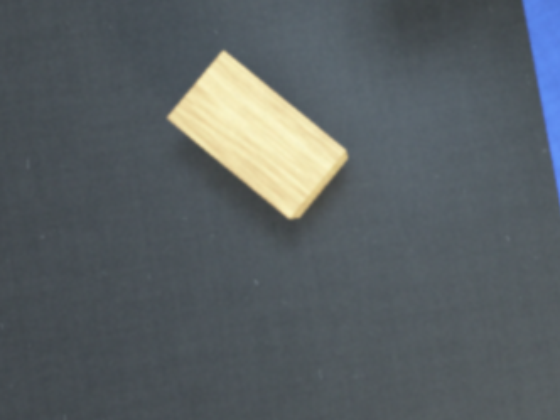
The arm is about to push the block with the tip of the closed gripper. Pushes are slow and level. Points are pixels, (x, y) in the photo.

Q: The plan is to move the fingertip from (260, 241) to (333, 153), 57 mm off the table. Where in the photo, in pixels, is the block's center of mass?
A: (263, 139)

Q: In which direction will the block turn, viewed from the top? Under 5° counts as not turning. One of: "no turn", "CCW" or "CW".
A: CCW
